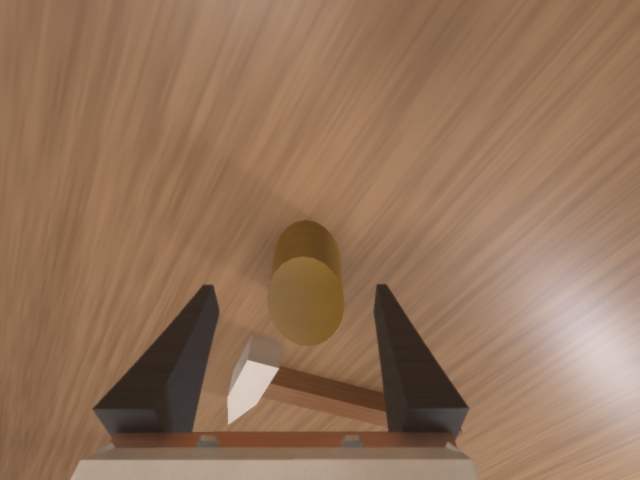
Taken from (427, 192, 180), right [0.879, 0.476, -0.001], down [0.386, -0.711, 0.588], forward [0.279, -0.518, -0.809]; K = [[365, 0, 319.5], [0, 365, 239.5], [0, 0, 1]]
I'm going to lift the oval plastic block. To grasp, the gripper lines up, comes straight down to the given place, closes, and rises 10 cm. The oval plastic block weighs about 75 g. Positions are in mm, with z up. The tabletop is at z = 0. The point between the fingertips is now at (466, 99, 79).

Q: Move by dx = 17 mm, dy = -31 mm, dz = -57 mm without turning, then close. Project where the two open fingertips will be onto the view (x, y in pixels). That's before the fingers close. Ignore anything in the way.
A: (250, 270) and (357, 270)

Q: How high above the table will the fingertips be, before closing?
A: 22 mm

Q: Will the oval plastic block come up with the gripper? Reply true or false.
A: true

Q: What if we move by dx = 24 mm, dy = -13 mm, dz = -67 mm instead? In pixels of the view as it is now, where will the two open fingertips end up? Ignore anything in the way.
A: (276, 243) and (383, 242)

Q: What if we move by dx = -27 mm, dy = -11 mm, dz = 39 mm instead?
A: (87, 383) and (294, 383)
